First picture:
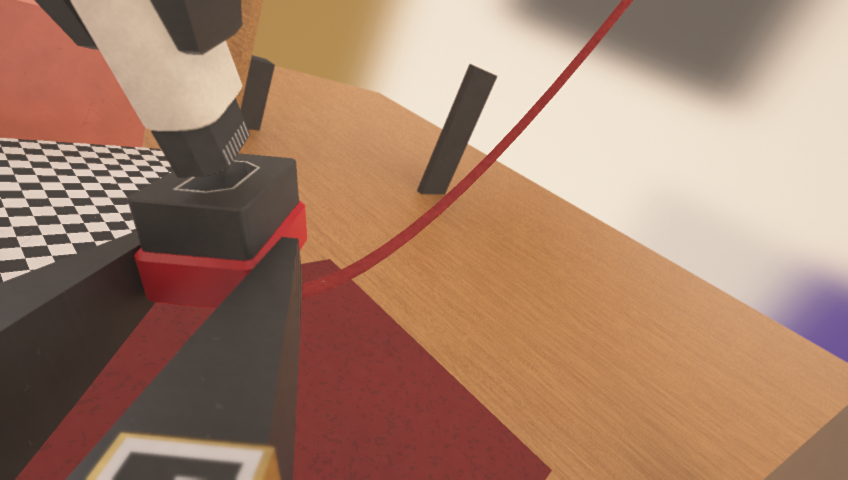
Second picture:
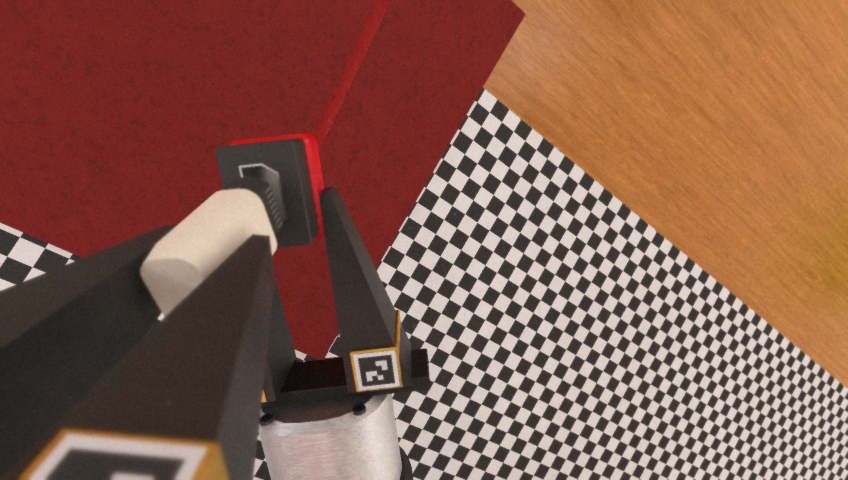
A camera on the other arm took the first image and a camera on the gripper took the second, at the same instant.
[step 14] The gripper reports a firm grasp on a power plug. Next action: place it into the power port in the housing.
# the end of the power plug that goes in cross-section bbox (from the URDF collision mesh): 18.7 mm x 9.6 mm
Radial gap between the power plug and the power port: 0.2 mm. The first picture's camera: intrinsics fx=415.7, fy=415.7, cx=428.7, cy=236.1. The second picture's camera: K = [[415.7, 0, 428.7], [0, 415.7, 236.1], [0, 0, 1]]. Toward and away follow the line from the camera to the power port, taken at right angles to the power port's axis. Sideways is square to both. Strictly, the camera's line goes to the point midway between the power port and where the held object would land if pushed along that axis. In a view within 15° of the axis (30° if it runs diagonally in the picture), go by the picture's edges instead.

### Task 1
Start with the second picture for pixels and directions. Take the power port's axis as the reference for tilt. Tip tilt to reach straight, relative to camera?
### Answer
12° away from the camera.

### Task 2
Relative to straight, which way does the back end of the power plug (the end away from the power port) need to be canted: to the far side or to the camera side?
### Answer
Camera side

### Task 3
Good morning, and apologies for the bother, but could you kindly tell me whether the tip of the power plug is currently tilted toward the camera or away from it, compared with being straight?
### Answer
Toward

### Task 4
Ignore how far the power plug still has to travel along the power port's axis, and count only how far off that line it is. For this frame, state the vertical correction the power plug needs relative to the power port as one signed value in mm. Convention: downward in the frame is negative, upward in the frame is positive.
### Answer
+1.8 mm

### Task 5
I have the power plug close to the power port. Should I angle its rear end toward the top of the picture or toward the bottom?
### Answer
Top
